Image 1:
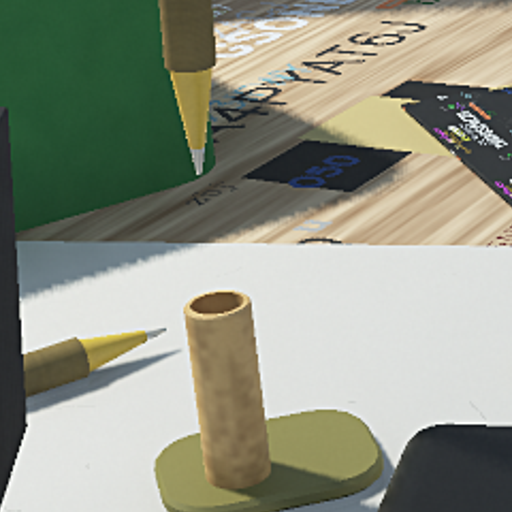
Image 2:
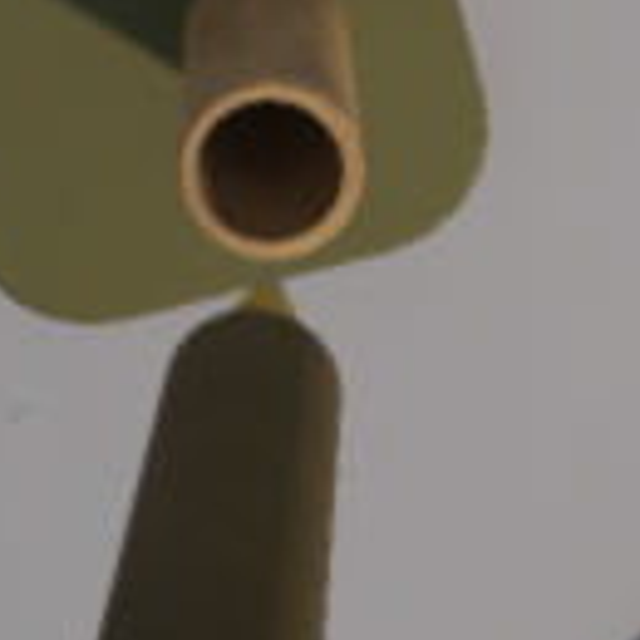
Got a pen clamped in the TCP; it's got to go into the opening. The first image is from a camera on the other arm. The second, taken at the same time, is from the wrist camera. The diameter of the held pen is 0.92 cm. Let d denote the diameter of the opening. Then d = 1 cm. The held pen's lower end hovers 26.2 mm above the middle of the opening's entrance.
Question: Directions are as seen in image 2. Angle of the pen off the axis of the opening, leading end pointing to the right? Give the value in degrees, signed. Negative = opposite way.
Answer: 3
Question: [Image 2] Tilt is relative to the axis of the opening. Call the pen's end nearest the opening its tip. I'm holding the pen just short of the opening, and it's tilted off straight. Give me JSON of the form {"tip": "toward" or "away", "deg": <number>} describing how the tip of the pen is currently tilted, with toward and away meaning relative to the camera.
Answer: {"tip": "away", "deg": 3}
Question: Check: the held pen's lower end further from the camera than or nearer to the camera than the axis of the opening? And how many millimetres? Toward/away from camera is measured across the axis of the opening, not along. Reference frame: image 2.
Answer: 2 mm nearer
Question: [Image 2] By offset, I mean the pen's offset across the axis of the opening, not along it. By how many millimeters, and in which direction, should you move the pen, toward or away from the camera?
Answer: 2 mm away from the camera
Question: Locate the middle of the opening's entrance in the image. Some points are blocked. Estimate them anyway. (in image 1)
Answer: [217, 303]
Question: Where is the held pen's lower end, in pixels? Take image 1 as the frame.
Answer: [199, 173]
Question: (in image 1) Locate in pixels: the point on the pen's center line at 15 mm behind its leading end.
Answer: [193, 95]
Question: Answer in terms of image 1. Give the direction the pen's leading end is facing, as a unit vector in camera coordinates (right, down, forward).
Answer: [0.04, 0.93, 0.36]
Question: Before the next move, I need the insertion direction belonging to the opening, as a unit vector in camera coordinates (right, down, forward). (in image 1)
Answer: [0.09, 0.95, 0.30]
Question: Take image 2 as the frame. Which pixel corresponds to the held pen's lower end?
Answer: [271, 280]
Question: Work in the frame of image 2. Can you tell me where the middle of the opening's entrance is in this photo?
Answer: [269, 171]
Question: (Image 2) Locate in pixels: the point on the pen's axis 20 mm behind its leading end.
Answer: [253, 388]
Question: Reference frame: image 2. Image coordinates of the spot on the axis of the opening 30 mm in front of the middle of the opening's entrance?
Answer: [272, 330]
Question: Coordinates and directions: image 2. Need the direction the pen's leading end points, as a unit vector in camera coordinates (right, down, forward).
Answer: [0.10, -0.14, 0.98]
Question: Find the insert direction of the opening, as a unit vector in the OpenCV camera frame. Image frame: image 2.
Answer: [0.05, -0.20, 0.98]
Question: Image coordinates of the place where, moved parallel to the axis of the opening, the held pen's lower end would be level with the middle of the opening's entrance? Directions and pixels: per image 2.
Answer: [268, 147]
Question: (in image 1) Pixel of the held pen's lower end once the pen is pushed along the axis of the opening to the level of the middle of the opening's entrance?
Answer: [216, 306]
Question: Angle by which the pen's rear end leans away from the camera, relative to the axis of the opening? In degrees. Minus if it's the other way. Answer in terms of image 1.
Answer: -4
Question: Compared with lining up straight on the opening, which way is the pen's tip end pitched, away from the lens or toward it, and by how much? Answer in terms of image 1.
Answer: Away from the lens, 4°
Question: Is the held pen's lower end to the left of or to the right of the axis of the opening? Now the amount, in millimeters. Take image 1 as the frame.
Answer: 0 mm
